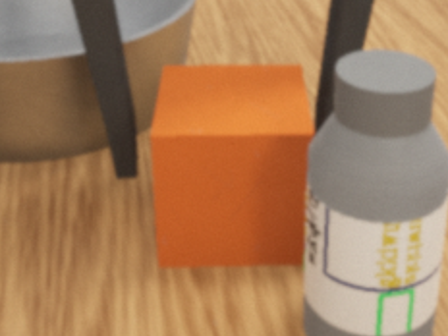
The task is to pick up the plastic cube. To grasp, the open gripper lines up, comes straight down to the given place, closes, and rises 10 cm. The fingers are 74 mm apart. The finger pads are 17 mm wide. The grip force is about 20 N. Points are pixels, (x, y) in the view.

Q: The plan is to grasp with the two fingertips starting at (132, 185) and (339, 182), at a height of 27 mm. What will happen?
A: It's held firmly, and lifts cleanly.
